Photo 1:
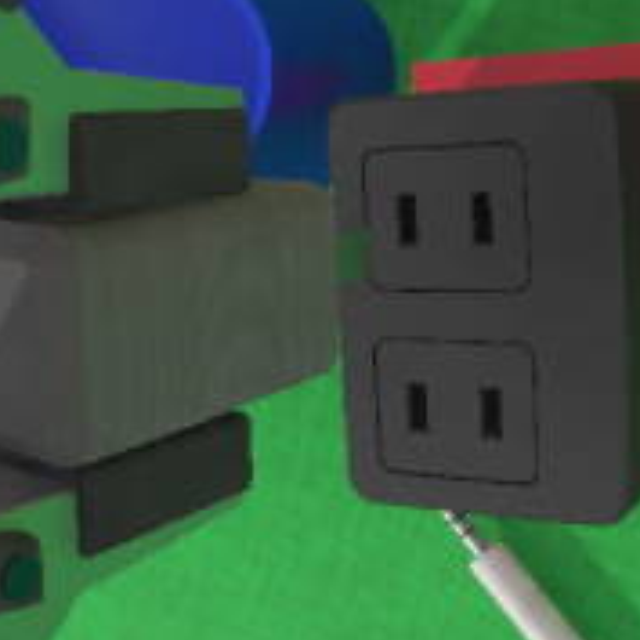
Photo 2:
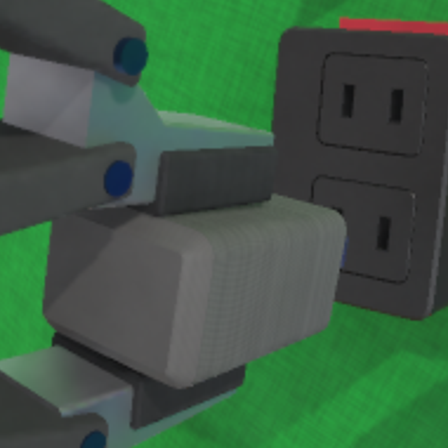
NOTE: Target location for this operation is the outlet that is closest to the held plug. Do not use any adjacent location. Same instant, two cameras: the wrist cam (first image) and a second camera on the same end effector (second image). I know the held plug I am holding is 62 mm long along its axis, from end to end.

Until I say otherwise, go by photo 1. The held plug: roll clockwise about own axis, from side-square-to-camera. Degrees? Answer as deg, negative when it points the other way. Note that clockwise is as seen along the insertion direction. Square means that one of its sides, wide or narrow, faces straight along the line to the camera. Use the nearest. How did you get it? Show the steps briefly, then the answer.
Across its tip, its midline runs from (329, 222) to (330, 268)
Square to the camera, that would run from (324, 222) to (335, 268)
So it's rolled about 17° clockwise
=> +17

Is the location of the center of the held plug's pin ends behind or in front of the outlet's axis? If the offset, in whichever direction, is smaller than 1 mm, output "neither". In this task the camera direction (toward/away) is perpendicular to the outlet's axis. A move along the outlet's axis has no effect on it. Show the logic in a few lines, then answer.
Photo 1: tip at (329, 245), outlet at (443, 219)
Photo 2: tip at (316, 242), outlet at (358, 228)
Let g be the gap along the axis, d the offset away from photo 1's camera, and s the offset downward in photo 1
s ≈ 0.0 mm
In photo 1 it looks 15.6 mm out along the axis: 0.47 g + 0.88 d = 15.6
In photo 2 it looks 9.0 mm out along the axis: 0.48 g - 0.86 d - 0.17 s = 9.0
Solving: g = 25.8 mm, d = 3.9 mm
=> behind

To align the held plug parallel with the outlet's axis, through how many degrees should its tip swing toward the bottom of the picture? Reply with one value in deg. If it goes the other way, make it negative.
+1

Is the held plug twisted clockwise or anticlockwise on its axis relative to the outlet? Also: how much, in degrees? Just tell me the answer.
clockwise, 4 degrees

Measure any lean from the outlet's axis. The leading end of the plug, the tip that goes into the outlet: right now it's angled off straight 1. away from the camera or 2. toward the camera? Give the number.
2

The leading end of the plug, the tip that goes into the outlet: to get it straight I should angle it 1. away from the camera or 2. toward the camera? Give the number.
1
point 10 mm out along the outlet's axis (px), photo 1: (411, 226)
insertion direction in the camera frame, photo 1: [0.58, 0.00, 0.82]
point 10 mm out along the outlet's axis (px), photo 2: (337, 234)
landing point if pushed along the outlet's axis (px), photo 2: (373, 228)
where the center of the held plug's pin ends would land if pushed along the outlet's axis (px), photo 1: (421, 224)

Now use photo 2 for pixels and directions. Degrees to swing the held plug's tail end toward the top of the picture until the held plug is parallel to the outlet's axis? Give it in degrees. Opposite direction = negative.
-1

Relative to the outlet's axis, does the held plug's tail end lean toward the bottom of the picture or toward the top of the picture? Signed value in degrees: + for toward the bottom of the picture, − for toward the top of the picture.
-1
